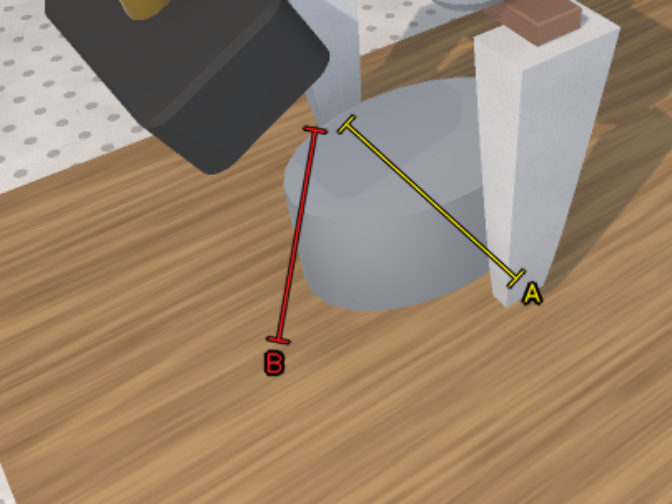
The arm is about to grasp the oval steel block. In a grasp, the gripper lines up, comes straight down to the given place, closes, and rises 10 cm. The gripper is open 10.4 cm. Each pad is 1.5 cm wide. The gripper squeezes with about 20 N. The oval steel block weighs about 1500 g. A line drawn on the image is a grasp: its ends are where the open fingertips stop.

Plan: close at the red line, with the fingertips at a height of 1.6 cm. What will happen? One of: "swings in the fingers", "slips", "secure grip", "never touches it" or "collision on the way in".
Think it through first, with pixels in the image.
Open fingertips: (315, 130) and (278, 340)
Way in: clear.
The fingers overlap it by 2.6 cm from their tips.
They meet a corner or a slope.
That's too steep for friction to hold.
Answer: slips
